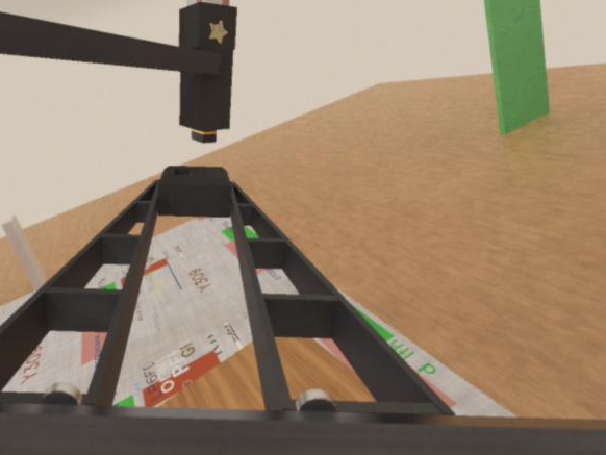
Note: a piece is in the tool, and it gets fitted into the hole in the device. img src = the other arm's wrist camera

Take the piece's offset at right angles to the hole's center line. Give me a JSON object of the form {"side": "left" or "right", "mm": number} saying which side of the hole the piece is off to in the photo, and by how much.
{"side": "right", "mm": 9}

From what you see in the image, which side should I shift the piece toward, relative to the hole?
The left

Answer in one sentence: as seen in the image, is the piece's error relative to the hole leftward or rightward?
Its error is rightward.

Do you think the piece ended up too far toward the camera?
No
